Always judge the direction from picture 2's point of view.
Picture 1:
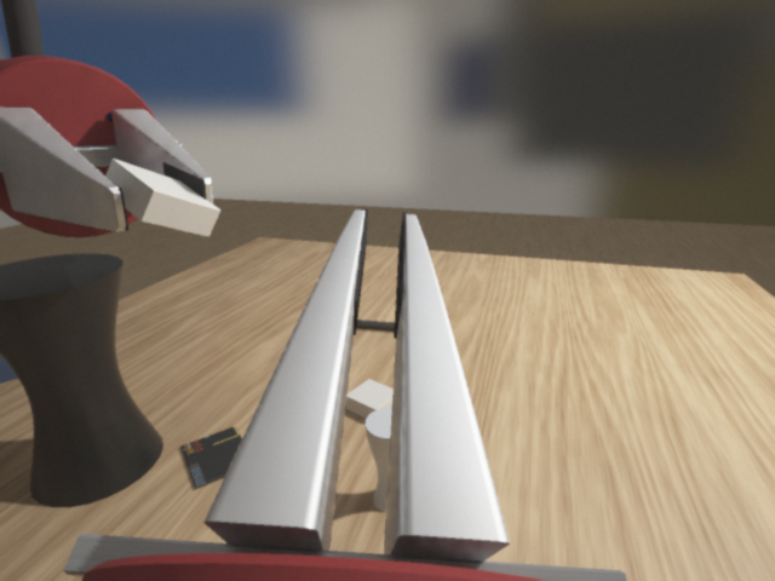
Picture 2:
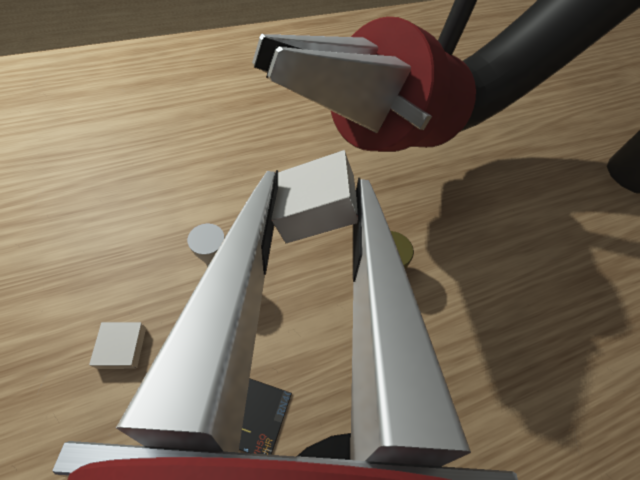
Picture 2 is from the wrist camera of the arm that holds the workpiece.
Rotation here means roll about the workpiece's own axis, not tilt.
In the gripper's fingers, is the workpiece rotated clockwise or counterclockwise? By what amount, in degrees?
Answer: Counterclockwise, 25.1 deg
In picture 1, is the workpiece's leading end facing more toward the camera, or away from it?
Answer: Toward
